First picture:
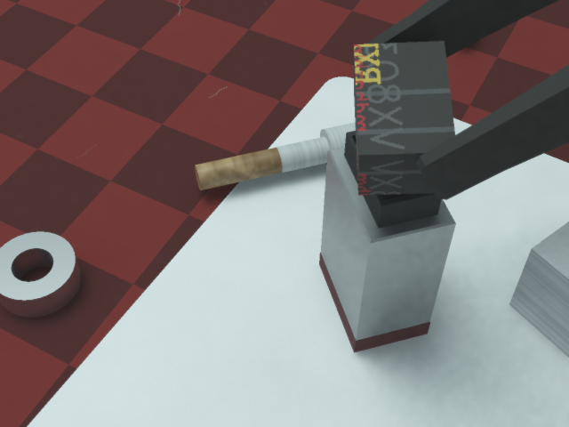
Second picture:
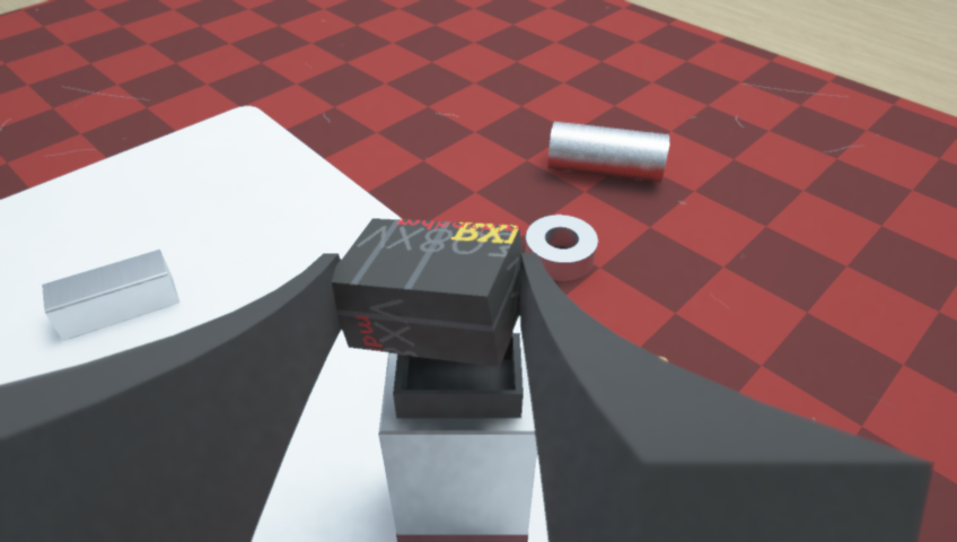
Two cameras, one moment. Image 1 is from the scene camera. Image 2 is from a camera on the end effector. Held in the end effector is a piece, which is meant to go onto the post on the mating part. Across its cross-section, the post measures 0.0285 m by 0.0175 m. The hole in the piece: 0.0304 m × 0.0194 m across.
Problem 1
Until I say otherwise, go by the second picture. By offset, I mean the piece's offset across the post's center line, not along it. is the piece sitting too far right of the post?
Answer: no
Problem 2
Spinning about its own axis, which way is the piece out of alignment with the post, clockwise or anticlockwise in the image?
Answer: It's out clockwise.
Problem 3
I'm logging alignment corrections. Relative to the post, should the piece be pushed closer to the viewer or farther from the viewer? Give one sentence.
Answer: It should be pushed closer to the viewer.
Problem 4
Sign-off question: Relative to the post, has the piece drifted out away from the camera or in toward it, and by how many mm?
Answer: Out away from the camera, 1 mm
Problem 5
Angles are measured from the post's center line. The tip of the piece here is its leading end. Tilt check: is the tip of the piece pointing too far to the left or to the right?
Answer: right
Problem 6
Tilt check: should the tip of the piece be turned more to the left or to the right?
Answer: left
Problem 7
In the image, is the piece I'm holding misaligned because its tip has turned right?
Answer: Yes
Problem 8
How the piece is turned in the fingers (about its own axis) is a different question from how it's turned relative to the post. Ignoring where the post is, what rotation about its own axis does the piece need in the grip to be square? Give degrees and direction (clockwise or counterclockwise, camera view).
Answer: 18° counterclockwise
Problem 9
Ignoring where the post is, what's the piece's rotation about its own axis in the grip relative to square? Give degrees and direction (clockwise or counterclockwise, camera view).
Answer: 18° clockwise
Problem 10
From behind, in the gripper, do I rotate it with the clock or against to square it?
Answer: against
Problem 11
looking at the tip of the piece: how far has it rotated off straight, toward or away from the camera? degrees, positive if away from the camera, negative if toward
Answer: -8°
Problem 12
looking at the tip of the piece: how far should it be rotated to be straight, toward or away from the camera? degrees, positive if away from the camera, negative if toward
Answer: +8°
